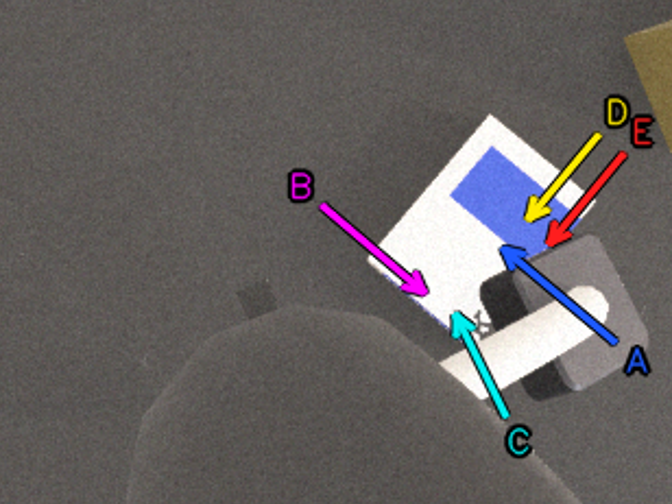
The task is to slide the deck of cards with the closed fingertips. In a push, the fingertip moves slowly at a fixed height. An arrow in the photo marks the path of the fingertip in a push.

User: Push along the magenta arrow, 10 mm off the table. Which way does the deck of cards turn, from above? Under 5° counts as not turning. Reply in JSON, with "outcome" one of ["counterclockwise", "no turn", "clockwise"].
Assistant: {"outcome": "counterclockwise"}
